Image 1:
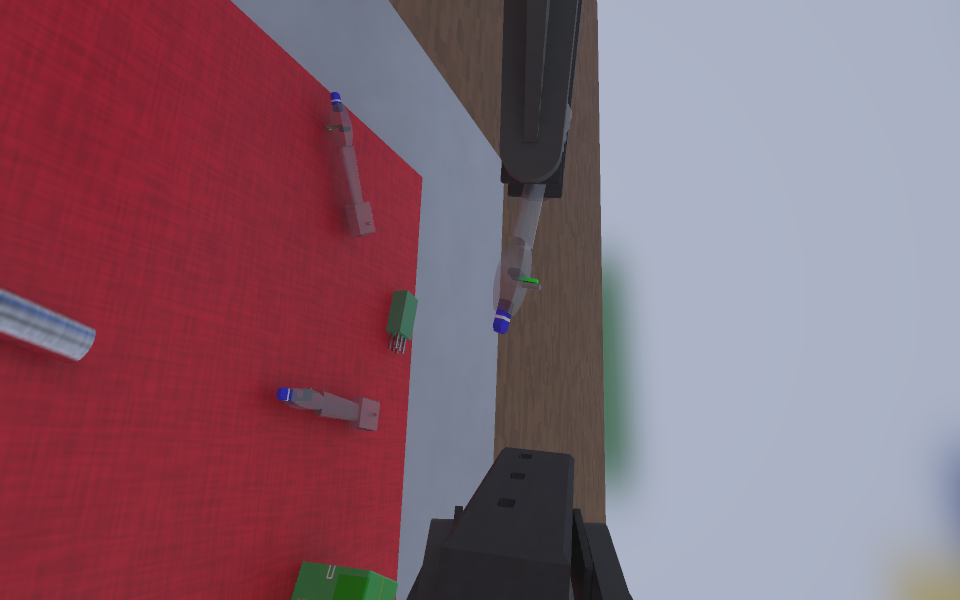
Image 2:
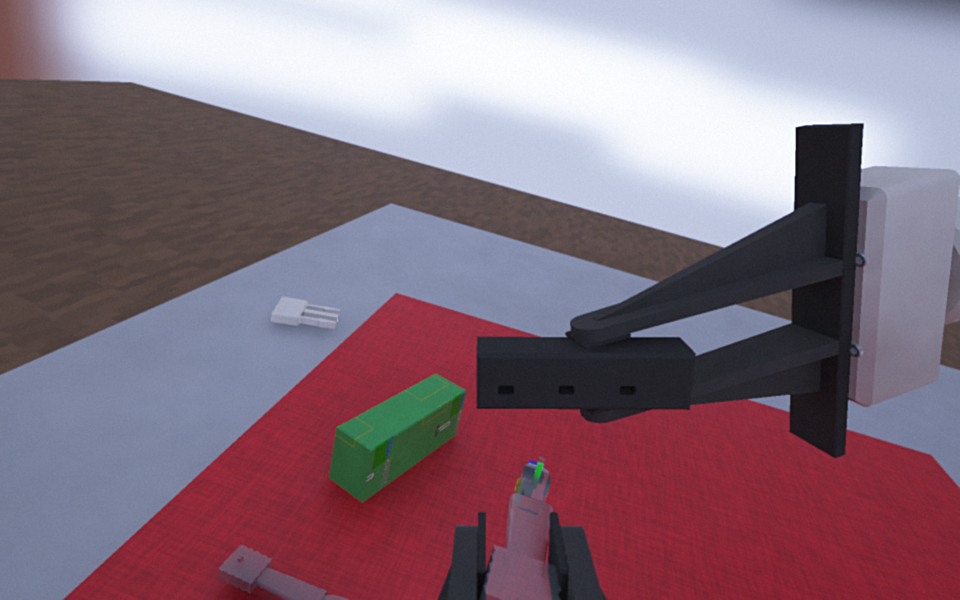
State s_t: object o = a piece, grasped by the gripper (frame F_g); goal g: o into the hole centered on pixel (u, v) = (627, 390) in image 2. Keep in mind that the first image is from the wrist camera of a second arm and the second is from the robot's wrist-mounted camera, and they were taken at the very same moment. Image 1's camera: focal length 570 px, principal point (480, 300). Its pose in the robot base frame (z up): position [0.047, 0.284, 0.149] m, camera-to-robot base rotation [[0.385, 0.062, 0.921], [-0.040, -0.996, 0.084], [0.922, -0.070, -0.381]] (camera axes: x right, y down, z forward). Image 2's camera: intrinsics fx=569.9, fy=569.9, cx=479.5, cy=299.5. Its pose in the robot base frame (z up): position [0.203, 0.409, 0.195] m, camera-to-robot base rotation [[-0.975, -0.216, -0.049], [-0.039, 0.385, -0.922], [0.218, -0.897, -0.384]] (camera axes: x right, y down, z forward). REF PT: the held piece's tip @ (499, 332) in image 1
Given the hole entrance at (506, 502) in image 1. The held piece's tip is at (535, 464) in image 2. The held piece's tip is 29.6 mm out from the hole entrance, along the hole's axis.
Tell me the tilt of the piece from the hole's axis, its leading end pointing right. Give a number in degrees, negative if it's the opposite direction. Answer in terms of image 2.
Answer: 4
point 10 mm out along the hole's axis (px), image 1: (510, 446)
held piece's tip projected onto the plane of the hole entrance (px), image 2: (528, 412)
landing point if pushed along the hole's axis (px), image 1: (490, 459)
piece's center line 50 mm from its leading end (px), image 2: (522, 579)
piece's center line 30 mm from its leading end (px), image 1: (528, 212)
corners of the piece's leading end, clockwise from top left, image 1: (493, 330), (499, 332), (504, 334), (498, 333)
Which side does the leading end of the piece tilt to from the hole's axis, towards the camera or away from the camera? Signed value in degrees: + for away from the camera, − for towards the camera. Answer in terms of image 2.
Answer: 11
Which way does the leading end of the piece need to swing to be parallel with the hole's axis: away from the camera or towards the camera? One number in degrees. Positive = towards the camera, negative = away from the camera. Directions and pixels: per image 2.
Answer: 11
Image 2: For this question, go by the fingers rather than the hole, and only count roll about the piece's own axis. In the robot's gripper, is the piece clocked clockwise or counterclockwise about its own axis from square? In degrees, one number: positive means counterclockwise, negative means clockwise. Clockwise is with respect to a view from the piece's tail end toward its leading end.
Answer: -16
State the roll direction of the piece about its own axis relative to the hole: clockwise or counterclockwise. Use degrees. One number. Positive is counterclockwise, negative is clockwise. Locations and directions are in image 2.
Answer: -15
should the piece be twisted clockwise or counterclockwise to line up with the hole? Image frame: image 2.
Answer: counterclockwise
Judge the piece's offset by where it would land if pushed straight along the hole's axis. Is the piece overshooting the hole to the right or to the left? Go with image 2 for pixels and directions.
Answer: left
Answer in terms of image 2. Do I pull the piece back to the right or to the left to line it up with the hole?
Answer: right
